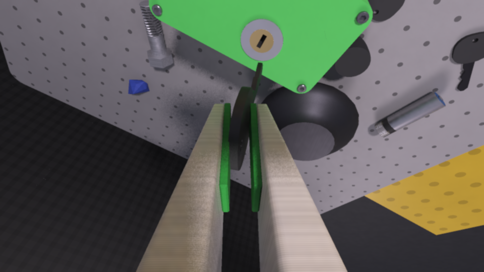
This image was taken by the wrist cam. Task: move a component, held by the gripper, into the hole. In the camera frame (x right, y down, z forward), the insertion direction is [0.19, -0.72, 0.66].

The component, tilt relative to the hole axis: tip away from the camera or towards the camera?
Away
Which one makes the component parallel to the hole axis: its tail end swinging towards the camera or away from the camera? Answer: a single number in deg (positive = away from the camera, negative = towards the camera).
3.5
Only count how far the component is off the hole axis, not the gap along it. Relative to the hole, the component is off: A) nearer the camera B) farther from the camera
A
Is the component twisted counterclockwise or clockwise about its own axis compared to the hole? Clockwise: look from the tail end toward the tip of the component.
Counterclockwise
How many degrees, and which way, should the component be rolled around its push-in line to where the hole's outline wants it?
24.8° clockwise.
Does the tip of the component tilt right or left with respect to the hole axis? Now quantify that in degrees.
1.2 degrees right
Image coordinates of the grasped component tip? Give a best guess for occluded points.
[260, 67]
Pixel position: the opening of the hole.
[261, 41]
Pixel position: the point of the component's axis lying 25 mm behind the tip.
[251, 95]
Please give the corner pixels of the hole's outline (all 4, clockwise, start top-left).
[263, 34], [267, 36], [260, 48], [256, 46]
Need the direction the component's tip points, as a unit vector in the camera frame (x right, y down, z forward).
[0.20, -0.68, 0.71]
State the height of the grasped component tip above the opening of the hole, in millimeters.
28.4
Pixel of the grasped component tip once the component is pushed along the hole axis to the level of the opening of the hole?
[267, 40]
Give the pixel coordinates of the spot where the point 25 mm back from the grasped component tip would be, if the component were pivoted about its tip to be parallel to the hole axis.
[252, 98]
